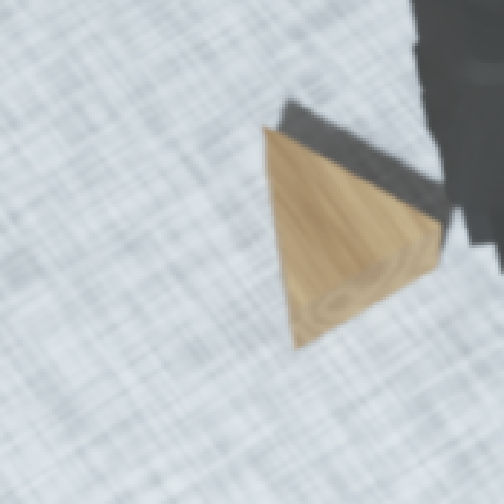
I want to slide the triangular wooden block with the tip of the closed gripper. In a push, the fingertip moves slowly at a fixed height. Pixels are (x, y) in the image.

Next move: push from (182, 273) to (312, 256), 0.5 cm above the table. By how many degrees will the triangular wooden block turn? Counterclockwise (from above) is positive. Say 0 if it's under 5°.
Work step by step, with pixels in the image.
In the image, it goes mostly right.
The center of mass is at (331, 240). Projected to the push's height, it's at (331, 253).
The push's line passes through the center of mass.
Pushing right, through the center of mass, slides it with almost no turn.
Answer: 0
